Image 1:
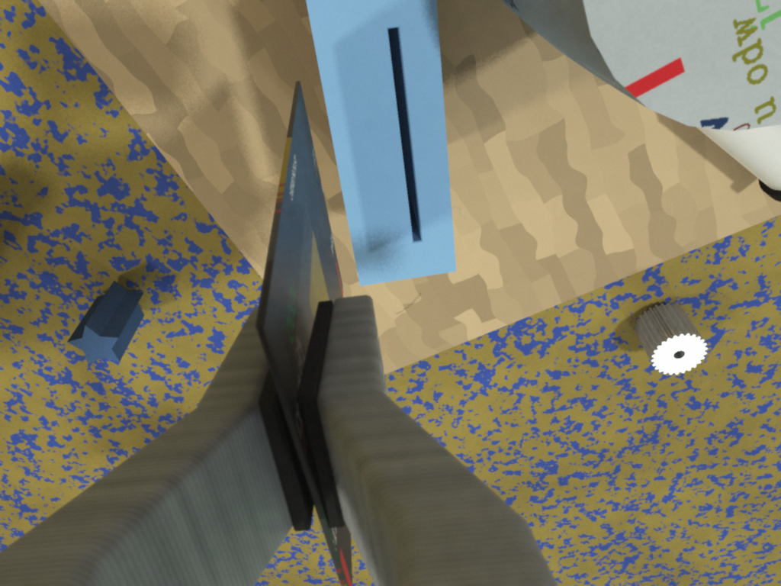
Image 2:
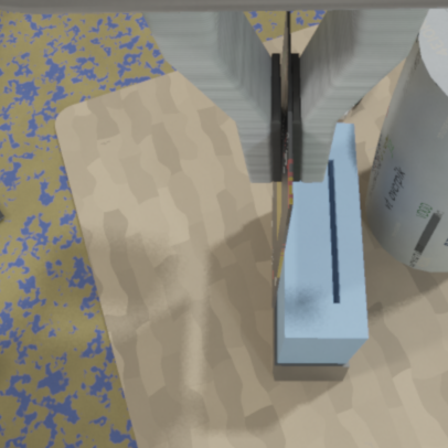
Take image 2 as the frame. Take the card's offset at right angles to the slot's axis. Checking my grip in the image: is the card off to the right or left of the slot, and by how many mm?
Left, 20 mm
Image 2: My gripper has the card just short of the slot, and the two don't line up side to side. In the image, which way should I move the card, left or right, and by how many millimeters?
Right, 20 mm
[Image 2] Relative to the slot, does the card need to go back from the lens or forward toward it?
Back from the lens, 10 mm.
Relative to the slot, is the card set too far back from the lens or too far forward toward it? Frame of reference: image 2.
Too far forward toward the lens, 10 mm.
